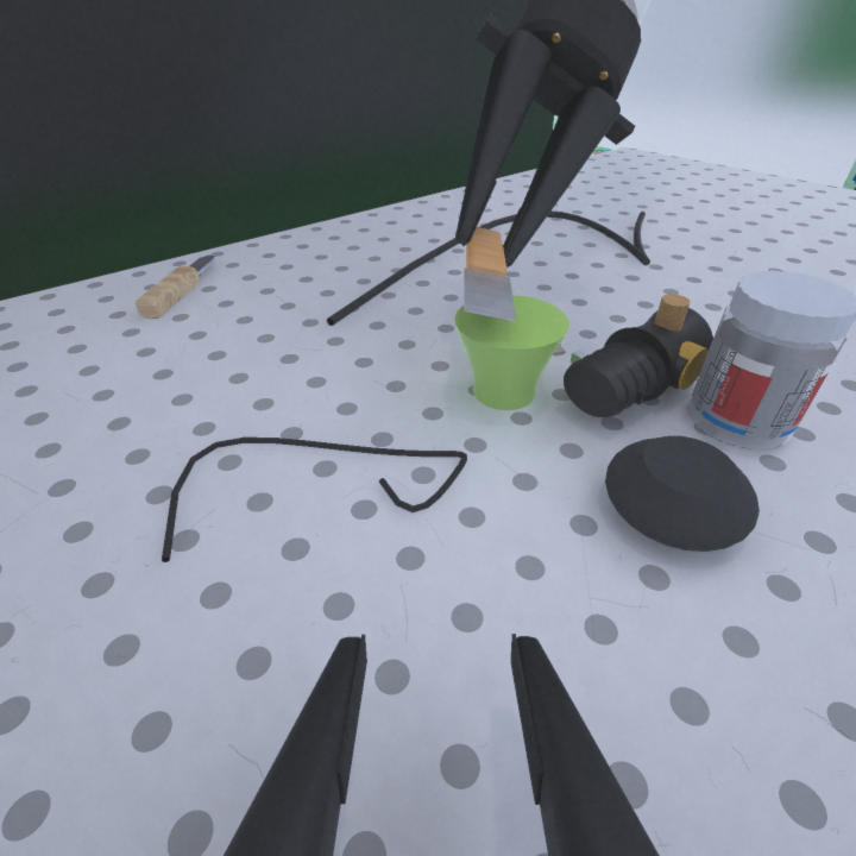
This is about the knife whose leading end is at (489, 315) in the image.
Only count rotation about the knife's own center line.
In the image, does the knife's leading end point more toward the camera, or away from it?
Toward

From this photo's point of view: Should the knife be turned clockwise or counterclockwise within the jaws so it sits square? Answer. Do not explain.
Clockwise

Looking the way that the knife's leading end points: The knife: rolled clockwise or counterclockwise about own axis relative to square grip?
Clockwise

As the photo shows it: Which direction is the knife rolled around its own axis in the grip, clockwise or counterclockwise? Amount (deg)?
Counterclockwise, 19°

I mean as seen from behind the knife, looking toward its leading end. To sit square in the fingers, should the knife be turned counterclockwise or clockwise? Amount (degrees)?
Counterclockwise, 19°
